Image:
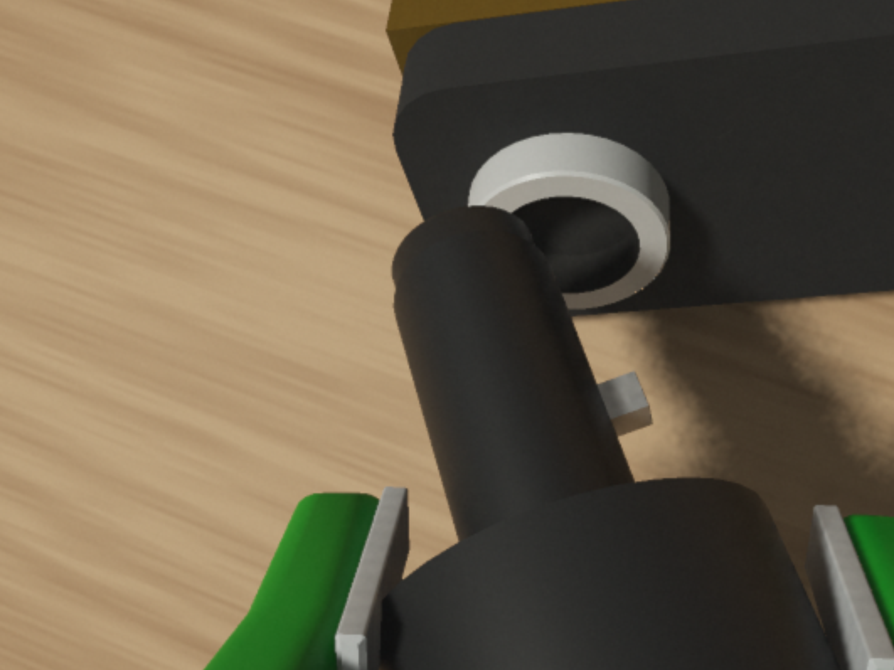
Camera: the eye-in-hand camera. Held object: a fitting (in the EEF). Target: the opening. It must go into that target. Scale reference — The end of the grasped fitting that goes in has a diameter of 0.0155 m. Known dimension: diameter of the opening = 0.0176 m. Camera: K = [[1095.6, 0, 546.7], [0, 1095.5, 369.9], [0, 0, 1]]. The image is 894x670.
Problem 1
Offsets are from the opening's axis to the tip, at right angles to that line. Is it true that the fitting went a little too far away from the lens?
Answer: No

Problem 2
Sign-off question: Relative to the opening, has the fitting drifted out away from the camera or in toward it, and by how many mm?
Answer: In toward the camera, 9.8 mm

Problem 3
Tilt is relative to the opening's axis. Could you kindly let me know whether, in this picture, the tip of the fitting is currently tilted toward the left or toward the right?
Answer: The tip is tilted toward the left.

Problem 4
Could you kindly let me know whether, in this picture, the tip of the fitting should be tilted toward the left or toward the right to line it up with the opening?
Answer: The tip should be tilted toward the right.

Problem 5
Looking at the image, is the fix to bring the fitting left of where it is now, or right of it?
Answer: The fix is to bring it right.

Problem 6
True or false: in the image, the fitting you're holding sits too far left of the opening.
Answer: True

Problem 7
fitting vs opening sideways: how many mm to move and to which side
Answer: 11.9 mm, right
